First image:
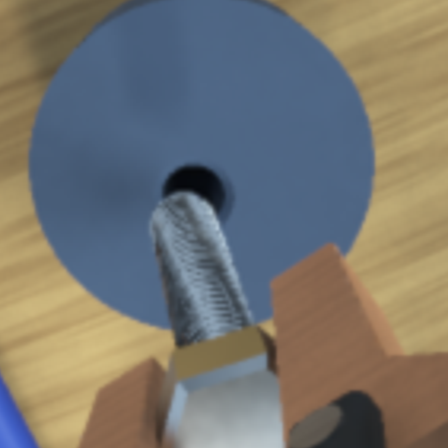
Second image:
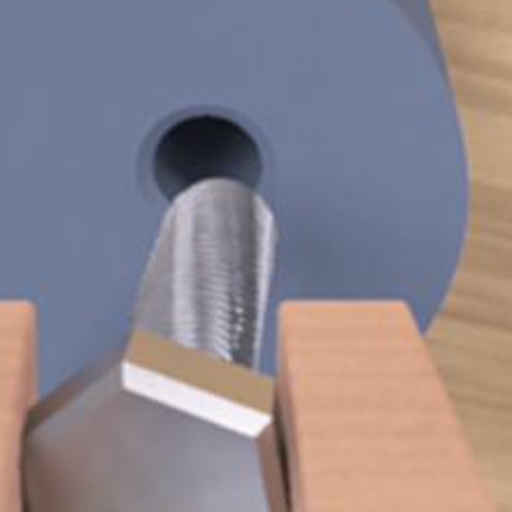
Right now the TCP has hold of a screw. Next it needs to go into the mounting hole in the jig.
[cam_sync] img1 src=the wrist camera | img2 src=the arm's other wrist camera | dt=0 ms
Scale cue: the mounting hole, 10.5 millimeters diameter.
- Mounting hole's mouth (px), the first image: (193, 197)
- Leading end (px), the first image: (182, 222)
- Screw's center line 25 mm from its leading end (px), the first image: (203, 293)
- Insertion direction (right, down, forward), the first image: [-0.06, -0.12, 0.99]
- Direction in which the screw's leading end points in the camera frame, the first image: [-0.16, -0.20, 0.97]
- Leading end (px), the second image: (220, 230)
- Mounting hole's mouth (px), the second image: (206, 172)
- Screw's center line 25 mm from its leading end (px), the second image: (196, 324)
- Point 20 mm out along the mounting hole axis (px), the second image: (195, 259)
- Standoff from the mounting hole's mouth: 12 mm
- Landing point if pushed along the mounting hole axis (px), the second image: (224, 179)
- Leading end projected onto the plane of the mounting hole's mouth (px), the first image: (182, 200)

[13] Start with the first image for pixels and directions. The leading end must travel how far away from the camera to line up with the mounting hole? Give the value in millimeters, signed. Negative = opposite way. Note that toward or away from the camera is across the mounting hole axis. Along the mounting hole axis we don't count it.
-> 0

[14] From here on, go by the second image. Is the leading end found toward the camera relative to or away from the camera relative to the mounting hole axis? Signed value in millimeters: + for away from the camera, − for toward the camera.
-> 1
